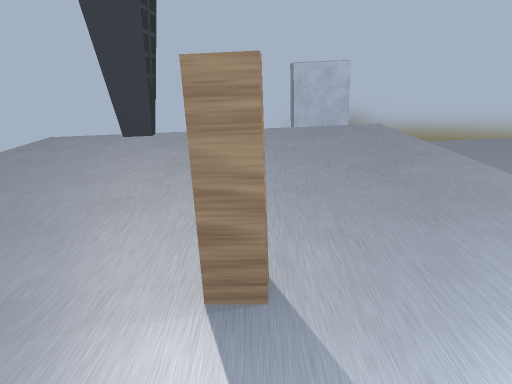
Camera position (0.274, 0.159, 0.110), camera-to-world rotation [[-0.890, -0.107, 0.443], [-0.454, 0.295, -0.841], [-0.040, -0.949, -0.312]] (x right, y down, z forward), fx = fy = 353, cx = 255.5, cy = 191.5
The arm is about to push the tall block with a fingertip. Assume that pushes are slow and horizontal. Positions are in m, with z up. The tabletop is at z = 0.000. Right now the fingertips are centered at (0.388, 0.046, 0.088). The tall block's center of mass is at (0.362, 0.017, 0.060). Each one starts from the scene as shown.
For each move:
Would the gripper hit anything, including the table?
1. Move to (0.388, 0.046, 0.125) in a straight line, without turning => No.
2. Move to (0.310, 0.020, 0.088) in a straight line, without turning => Yes.
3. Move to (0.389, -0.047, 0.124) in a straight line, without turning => Yes.
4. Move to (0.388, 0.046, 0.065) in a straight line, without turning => No.
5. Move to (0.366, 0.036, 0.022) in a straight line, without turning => Yes.
